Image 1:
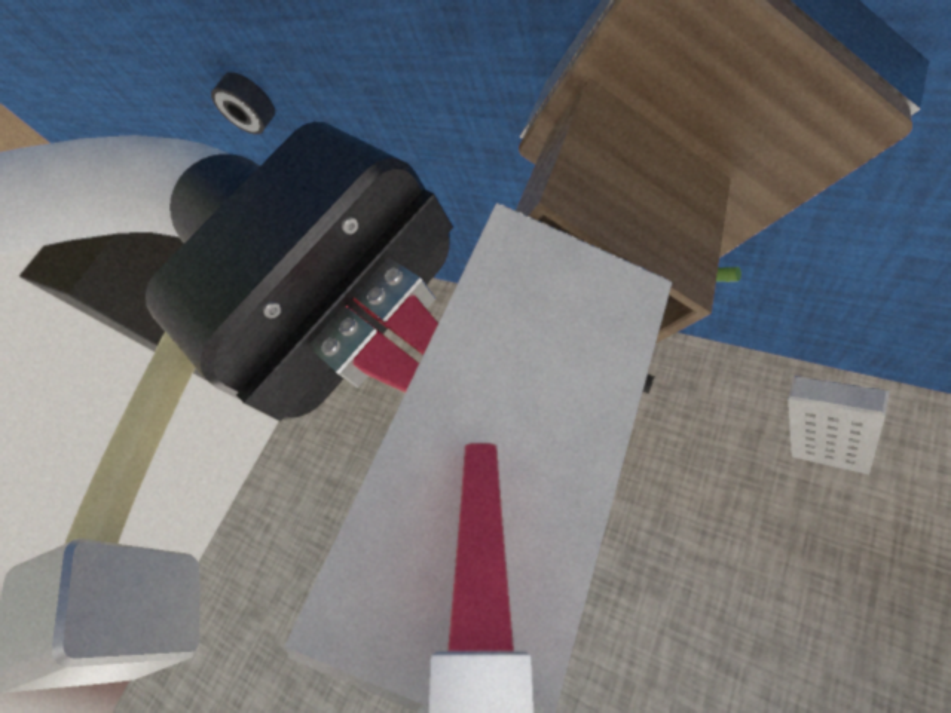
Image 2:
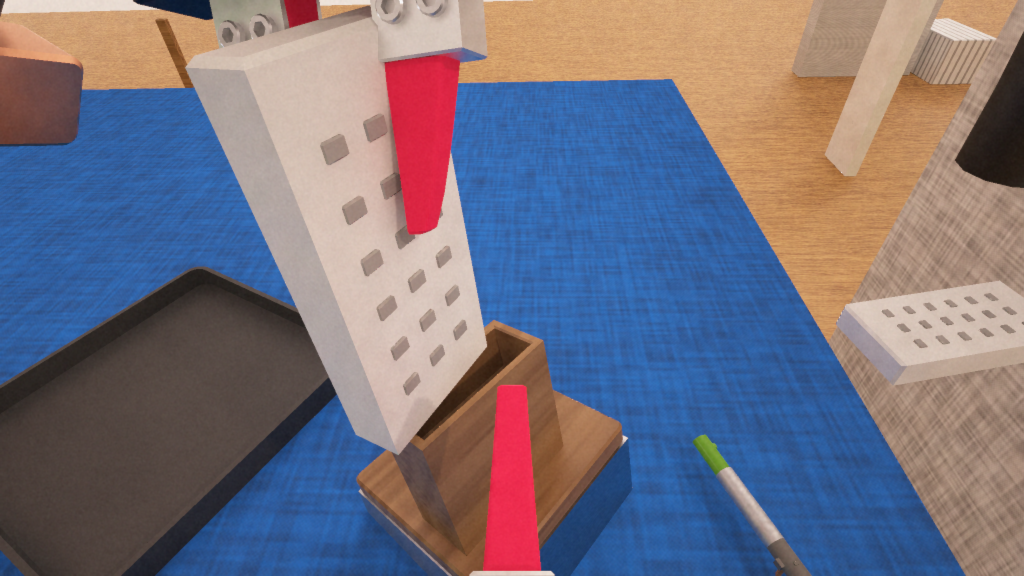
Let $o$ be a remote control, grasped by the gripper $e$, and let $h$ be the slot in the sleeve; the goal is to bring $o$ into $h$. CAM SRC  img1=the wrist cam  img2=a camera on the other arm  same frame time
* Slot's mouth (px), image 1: x=601, y=282
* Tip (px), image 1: x=574, y=256
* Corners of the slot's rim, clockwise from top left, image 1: x=543, y=216, x=694, y=312, x=649, y=337, x=511, y=253
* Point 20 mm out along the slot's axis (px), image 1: x=582, y=347
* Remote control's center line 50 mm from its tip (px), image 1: x=501, y=450
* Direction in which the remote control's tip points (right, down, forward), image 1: [0.36, -0.84, 0.41]
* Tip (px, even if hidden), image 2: x=427, y=390
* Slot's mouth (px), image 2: x=462, y=376
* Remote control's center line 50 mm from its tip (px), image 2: x=382, y=242
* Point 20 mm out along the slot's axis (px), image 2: x=445, y=322
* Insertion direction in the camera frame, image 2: [0.18, 0.82, 0.54]
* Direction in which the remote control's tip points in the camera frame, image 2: [0.11, 0.79, 0.60]
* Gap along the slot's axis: 1 mm
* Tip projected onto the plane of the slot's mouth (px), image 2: x=428, y=392
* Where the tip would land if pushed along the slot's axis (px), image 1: x=575, y=252
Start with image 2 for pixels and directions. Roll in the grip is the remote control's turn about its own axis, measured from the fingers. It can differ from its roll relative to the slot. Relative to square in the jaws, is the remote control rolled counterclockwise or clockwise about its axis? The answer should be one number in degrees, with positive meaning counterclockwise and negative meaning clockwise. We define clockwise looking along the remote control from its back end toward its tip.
-13
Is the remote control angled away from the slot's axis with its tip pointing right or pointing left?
Left
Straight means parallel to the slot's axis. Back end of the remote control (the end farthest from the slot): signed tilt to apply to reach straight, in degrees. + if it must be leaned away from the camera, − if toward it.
5°
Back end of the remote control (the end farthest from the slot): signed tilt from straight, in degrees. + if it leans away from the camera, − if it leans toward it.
-5°
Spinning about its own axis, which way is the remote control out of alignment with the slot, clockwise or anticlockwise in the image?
It's out anticlockwise.
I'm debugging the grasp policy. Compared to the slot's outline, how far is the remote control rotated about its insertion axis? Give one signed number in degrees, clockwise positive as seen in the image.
-12°
